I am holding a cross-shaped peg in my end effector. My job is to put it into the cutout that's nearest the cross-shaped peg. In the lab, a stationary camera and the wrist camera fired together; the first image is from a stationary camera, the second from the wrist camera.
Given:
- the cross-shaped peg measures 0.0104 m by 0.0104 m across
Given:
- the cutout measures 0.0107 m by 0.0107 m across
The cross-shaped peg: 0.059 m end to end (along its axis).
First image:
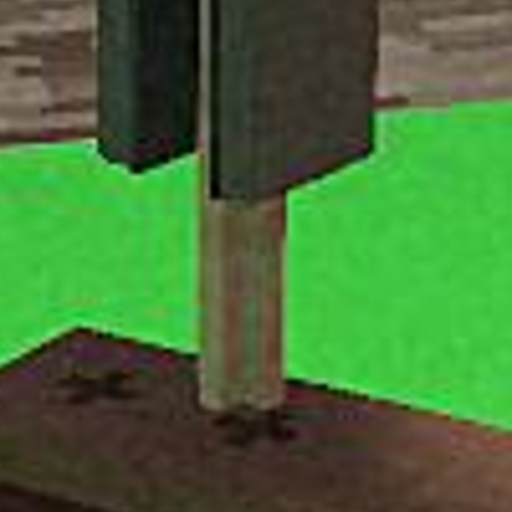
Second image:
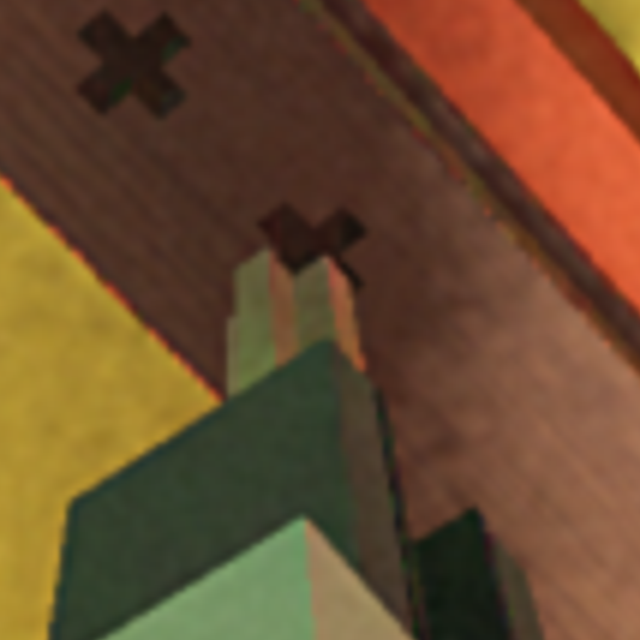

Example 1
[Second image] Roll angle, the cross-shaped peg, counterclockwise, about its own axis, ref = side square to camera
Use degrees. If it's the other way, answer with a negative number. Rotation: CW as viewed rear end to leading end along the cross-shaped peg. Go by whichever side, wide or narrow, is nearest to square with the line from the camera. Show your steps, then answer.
Across its leading end, its midline runs from [239, 331] to [337, 267]
Square to the camera, that would run from [227, 304] to [348, 295]
So it's rolled about 32° counterclockwise
Answer: 32

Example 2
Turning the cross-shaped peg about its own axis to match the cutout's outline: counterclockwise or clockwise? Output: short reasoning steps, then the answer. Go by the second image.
Across its leading end, its midline runs from [239, 331] to [337, 267]
Matched to the cutout, that would run from [242, 335] to [334, 264]
So it's rolled about 5° clockwise
Answer: counterclockwise

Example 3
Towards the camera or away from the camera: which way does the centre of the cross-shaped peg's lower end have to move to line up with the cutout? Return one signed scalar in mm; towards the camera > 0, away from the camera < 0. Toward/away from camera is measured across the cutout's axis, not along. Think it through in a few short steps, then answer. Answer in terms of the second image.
The second image: leading end at [287, 300], cutout at [310, 254]
The first image: leading end at [240, 395], cutout at [256, 428]
Let g be the gap along the axis, d the offset away from the second image's camera, and s the offset to the right in the second image
s ≈ -2.1 mm
In the second image it looks 3.8 mm out along the axis: 0.44 g + 0.9 d + 0.02 s = 3.8
In the first image it looks 3.9 mm out along the axis: 0.91 g - 0.4 d + 0.1 s = 3.9
Solving: g = 5.3 mm, d = 1.7 mm
Answer: 1.7
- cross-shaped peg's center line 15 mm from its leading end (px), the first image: [241, 277]
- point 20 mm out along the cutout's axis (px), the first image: [249, 270]
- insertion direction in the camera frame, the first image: [0.00, 0.95, 0.30]
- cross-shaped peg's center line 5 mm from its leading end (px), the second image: [290, 331]
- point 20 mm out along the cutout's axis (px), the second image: [316, 372]
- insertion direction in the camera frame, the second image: [0.04, -0.27, 0.96]
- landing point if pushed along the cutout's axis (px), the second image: [287, 271]
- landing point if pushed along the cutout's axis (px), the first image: [242, 436]

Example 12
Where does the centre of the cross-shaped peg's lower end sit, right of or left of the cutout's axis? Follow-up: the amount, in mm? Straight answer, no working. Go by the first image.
1.6 mm left

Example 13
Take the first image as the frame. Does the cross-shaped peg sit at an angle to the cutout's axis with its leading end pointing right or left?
left

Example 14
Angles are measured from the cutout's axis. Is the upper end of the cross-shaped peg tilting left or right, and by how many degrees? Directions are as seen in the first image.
Right, 2 degrees
